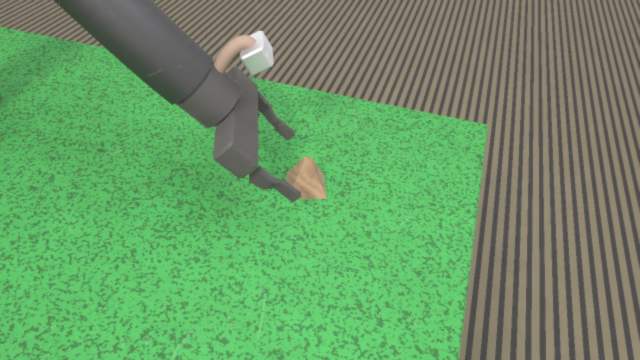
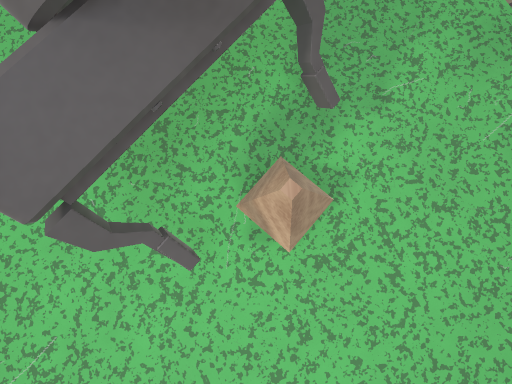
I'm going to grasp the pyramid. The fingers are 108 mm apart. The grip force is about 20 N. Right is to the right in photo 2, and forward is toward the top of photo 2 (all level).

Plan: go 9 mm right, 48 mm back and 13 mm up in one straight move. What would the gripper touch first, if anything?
Nothing
